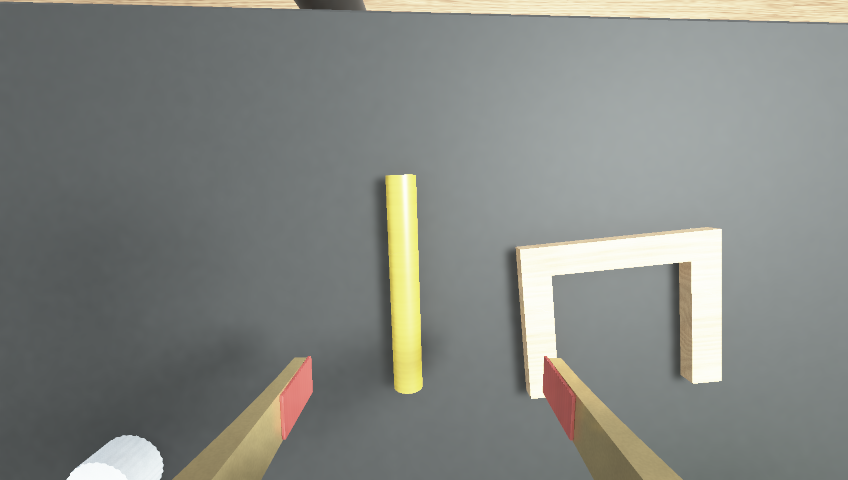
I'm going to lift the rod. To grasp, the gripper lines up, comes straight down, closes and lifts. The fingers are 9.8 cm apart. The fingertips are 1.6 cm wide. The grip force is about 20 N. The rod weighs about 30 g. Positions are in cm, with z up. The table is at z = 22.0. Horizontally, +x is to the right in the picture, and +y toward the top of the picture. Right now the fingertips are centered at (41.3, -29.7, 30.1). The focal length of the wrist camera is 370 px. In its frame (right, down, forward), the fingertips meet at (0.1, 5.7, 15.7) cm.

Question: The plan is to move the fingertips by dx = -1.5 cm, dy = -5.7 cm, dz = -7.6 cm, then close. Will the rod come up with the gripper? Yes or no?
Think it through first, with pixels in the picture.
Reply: Open fingertips: (328, 398) and (479, 398)
Their height above the table: 0.5 cm
Way in: clear.
Between the pads: nothing. They close 0.2 cm to the side of it.
Answer: No

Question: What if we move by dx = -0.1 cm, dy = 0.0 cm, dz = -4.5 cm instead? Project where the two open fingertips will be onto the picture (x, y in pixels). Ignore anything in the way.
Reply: (335, 333) and (515, 333)

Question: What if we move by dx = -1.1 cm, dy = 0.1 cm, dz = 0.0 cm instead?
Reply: (285, 371) and (516, 371)

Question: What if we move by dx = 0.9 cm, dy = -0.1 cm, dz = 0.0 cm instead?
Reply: (334, 375) and (565, 375)

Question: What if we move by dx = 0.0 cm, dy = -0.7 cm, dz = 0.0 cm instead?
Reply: (312, 389) and (542, 389)

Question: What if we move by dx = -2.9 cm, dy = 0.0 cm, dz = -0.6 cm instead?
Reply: (250, 366) and (471, 366)

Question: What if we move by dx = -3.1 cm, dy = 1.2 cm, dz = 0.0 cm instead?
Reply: (238, 345) and (471, 345)

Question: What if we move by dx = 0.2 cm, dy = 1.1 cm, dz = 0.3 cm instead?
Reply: (314, 352) and (551, 352)

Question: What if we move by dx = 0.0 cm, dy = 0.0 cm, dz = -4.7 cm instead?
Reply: (338, 331) and (516, 332)
